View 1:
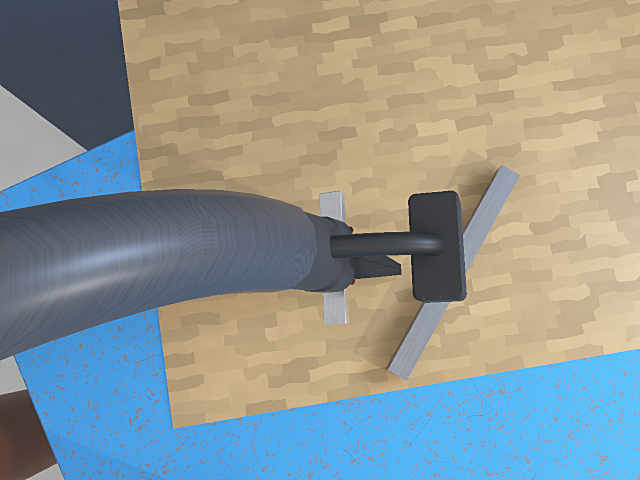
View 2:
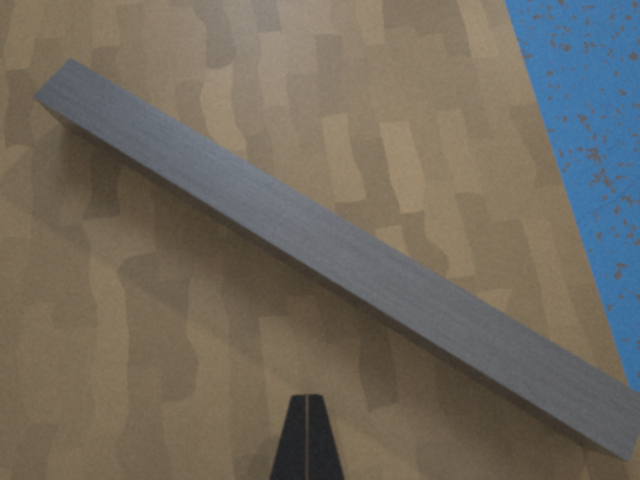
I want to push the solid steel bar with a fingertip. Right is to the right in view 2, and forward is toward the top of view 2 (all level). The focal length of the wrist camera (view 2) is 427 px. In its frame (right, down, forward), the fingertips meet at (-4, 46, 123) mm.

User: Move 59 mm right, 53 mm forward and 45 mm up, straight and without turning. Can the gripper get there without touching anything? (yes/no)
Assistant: yes

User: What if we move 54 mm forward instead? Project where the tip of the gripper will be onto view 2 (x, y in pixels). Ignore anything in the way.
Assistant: (308, 222)
